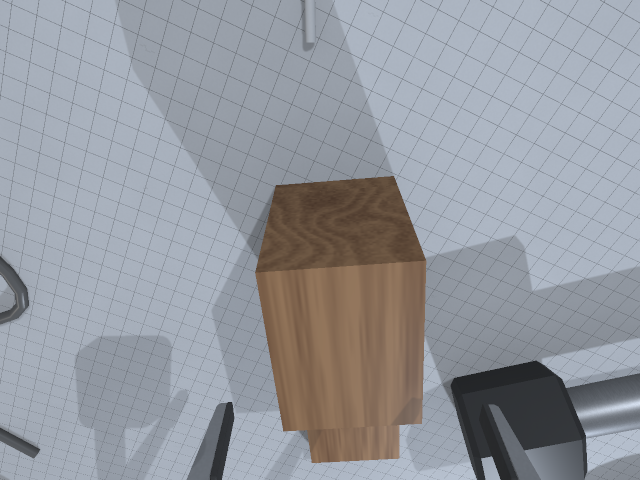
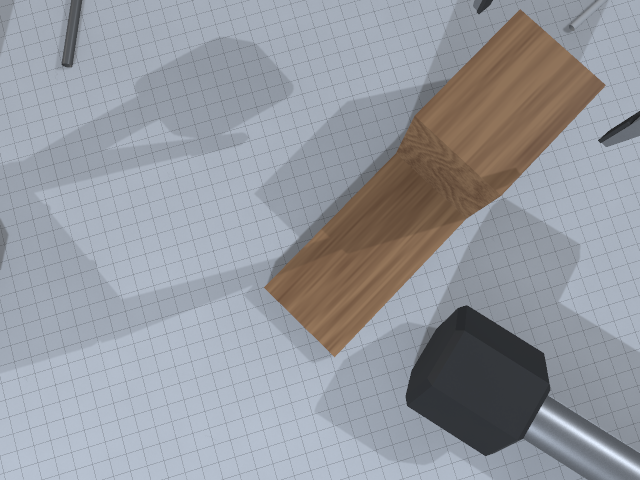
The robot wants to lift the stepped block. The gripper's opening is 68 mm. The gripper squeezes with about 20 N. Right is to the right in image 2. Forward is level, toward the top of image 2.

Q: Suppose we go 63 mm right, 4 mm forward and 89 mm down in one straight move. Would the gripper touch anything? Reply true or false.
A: true
